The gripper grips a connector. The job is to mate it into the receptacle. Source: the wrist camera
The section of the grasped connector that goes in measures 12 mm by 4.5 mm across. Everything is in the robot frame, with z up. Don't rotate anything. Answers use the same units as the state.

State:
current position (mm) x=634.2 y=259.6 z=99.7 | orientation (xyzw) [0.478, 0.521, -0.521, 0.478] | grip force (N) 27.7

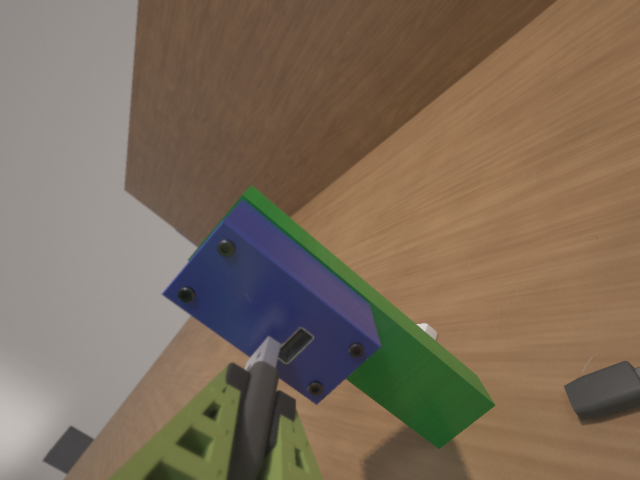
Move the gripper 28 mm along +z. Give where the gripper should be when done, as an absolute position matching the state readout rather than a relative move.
x=634.2 y=259.6 z=127.7
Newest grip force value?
27.7 N
